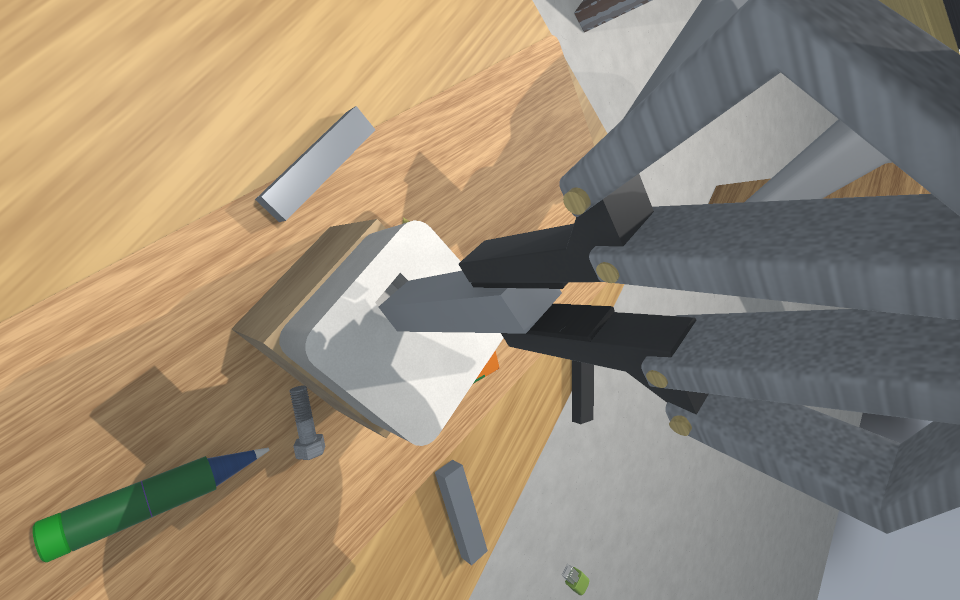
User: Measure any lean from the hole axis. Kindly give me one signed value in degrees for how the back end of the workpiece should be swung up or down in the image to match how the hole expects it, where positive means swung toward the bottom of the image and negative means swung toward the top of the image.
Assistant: +2.5°
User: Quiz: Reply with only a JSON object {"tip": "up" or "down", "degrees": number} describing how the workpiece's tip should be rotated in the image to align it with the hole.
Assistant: {"tip": "up", "degrees": 2.5}
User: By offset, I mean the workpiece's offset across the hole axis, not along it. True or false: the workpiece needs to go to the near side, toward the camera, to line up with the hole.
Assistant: False
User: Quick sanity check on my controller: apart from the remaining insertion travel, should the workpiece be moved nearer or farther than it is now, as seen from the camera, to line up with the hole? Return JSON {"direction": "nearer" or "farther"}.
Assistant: {"direction": "farther"}
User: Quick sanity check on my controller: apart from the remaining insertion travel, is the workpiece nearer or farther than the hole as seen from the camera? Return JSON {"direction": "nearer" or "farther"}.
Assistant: {"direction": "nearer"}
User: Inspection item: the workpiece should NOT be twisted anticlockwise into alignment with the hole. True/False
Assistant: False
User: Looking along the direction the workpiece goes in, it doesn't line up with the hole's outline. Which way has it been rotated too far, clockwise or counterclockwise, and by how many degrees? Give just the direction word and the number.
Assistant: clockwise 9.8
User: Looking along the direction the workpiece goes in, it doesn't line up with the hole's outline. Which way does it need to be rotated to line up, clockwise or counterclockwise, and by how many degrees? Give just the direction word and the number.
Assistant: counterclockwise 9.8
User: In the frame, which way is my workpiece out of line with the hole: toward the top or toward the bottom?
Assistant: bottom
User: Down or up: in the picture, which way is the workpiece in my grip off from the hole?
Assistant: down
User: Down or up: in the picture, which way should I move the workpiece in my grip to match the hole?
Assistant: up
